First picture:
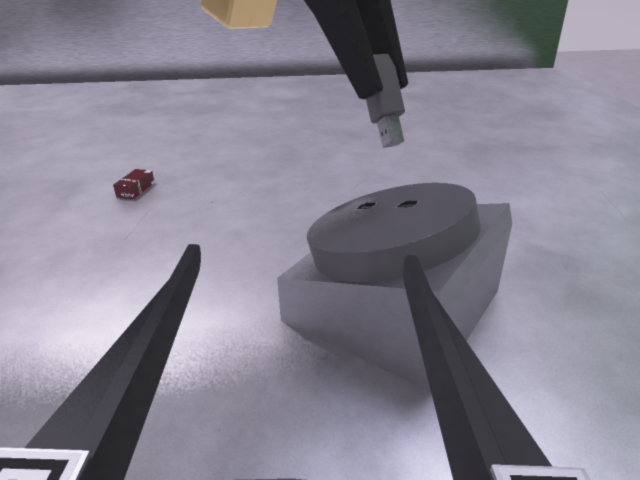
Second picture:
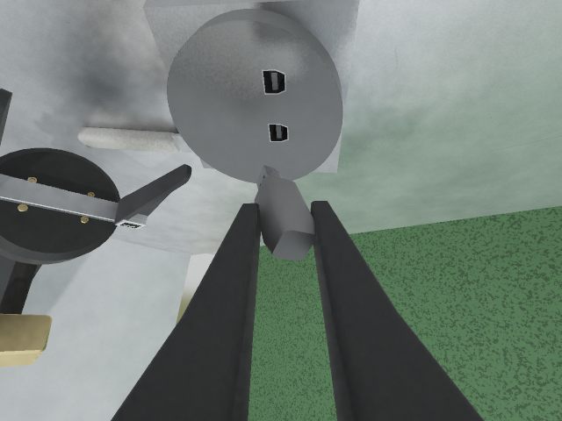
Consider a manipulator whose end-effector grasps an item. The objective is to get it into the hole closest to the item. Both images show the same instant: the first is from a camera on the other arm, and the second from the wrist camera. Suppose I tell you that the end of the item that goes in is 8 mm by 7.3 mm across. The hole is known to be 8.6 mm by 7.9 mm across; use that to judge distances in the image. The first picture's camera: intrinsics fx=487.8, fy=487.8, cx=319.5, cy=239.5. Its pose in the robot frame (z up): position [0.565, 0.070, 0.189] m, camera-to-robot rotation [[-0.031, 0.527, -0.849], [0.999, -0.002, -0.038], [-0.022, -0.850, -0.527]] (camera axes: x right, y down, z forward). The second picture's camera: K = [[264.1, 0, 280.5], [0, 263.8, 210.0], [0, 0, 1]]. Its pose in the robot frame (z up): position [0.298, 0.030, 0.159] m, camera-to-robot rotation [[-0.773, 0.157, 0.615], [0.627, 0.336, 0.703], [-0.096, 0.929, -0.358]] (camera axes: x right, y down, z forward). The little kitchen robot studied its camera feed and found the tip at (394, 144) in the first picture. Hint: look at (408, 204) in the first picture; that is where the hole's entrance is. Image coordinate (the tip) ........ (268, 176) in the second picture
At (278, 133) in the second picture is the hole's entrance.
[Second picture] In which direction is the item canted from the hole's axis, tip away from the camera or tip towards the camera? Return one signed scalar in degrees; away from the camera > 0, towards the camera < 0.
+17.4

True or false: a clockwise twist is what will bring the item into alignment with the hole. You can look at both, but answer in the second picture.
False

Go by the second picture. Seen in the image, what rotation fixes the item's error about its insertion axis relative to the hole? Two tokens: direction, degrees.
anticlockwise 27.8

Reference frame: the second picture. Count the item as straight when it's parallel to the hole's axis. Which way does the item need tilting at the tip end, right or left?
Right

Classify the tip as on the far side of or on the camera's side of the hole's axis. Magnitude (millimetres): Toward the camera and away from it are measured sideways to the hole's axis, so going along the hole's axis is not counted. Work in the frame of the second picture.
0.1 mm to the far side

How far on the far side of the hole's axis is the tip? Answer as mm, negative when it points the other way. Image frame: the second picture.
+0.1

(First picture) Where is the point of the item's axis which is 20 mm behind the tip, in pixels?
(384, 100)

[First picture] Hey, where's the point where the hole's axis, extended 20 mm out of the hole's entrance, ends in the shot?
(398, 162)

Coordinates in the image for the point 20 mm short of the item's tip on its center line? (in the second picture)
(279, 206)

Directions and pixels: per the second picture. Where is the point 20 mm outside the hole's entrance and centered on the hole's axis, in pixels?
(272, 162)

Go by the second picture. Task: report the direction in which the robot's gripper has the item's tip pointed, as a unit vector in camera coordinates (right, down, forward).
[-0.21, -0.59, 0.78]

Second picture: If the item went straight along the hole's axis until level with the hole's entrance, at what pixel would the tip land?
(278, 133)

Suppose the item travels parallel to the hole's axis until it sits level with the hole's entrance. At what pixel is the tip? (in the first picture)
(408, 204)

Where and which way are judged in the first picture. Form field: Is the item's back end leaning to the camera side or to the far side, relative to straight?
The back end leans 23.6° to the far side.

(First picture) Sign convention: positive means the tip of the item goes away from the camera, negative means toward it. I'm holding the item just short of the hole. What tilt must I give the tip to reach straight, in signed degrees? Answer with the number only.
23.6
